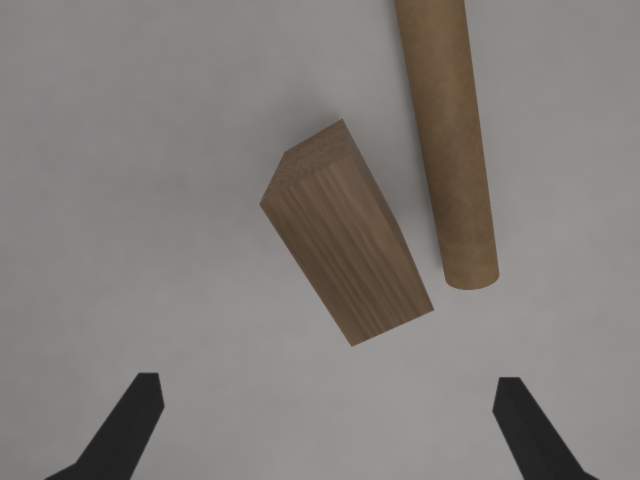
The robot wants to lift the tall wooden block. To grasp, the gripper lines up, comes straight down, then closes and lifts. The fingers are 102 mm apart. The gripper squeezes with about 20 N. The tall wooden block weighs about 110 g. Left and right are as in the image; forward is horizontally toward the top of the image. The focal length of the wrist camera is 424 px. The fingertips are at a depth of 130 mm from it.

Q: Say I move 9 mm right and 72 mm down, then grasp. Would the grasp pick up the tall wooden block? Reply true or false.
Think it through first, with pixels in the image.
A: Open fingertips: (236, 278) and (458, 280)
Their height above the table: 42 mm
Way in: clear.
The fingers overlap it by 43 mm from their tips.
They meet a corner or a slope.
That's too steep for friction to hold.
Answer: false

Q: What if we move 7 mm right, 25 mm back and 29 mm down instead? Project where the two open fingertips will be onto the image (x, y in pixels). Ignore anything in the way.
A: (214, 388) and (475, 391)

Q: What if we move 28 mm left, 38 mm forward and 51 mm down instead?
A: (123, 216) and (389, 217)

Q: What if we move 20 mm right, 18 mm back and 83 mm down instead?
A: (267, 301) and (470, 302)

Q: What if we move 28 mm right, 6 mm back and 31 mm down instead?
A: (266, 344) and (537, 347)

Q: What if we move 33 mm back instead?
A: (176, 467) and (479, 472)

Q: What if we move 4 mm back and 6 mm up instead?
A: (156, 413) and (500, 418)

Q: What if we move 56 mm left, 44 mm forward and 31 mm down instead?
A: (12, 221) and (313, 222)
